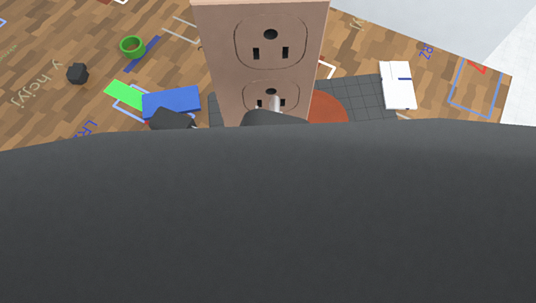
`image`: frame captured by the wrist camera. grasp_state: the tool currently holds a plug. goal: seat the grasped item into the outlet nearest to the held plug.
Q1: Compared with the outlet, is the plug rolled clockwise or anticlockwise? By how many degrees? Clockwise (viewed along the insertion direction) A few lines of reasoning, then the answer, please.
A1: Across its tip, its midline runs from (256, 102) to (284, 108)
Matched to the outlet, that would run from (256, 105) to (284, 105)
So it's rolled about 20° clockwise
Answer: 20° clockwise
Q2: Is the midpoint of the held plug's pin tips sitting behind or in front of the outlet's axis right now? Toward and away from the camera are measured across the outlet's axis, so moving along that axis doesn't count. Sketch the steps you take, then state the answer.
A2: Tip at (270, 105), outlet at (271, 97)
Gap along the axis ≈ 11.3 mm
Pushed straight in, it lands at (269, 86)
Its miss has a component of 11.2 px toward the viewer
Scale that way ≈ 1.11 px/mm
Offset = 11.2 / 1.11 = 10.1 mm
Answer: In front
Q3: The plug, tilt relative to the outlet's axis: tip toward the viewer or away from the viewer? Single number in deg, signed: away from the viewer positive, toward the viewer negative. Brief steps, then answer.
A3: If it were straight, the plug would be seen about 58° from end-on
It's seen about 49° from end-on
Its tail end leans 58 - 49 = 9° toward the viewer, so its tip points away from the viewer
Answer: 9
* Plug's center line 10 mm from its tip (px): (270, 121)
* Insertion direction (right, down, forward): [-0.05, -0.91, 0.42]
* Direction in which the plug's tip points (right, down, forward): [0.01, -0.84, 0.55]
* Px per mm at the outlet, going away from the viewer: 1.1
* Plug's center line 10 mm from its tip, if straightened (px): (271, 123)
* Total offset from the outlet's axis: 10.1 mm
